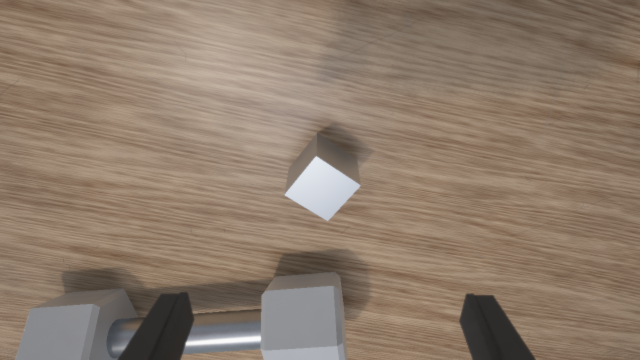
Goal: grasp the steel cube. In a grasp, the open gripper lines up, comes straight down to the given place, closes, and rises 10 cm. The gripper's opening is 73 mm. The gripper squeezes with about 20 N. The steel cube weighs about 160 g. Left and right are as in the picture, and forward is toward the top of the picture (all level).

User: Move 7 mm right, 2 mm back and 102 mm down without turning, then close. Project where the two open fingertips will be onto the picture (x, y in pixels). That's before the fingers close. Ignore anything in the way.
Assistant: [266, 146] and [415, 146]

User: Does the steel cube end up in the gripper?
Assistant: No

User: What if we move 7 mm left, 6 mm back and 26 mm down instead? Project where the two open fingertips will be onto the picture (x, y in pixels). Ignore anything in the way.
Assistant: [196, 255] and [414, 256]

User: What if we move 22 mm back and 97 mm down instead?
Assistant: [253, 186] and [398, 186]

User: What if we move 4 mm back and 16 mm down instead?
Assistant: [208, 276] and [444, 277]

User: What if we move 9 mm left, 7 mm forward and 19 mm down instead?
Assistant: [176, 241] and [418, 242]

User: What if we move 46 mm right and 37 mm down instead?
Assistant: [352, 223] and [563, 224]

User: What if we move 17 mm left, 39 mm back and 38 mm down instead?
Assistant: [191, 298] and [373, 299]

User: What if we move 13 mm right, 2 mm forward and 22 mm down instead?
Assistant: [252, 245] and [485, 246]
